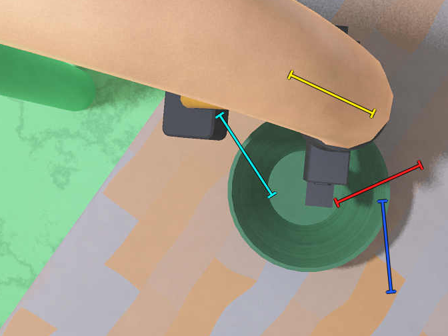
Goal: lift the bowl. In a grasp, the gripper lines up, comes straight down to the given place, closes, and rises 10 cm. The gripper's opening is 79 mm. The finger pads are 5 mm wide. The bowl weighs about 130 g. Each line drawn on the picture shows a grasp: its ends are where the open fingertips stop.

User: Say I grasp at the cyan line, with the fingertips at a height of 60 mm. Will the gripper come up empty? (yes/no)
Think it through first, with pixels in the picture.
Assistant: Open fingertips: (219, 115) and (271, 195)
Way in: clear.
Between the pads: nothing. They close 5 mm short of it.
Answer: yes
